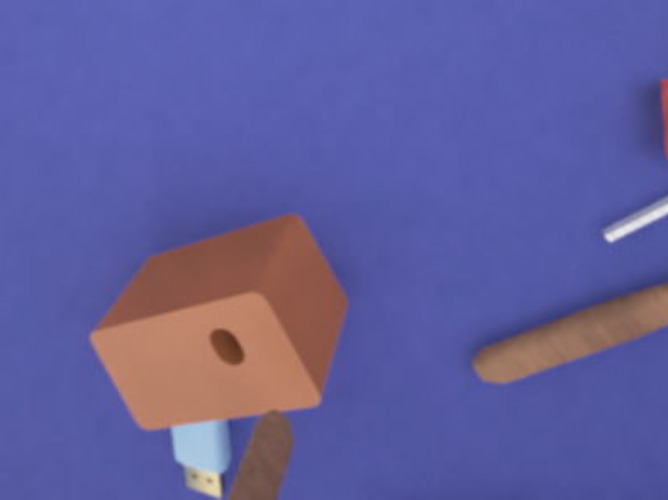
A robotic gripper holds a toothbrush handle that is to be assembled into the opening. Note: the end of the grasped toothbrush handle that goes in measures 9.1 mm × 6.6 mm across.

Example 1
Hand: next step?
Twist the toothbrush handle 16° clockwise, as seen from its back end. Move the toothbrush handle 17 mm left. Then push it straight in.
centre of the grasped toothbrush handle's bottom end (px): [279, 419]
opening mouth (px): [227, 346]
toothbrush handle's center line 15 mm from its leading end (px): [261, 473]
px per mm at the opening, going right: 4.2
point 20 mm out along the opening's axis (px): [198, 405]
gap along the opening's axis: 12 mm
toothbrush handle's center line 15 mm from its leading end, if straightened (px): [261, 473]
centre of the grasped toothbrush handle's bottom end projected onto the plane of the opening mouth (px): [292, 383]
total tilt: 0°
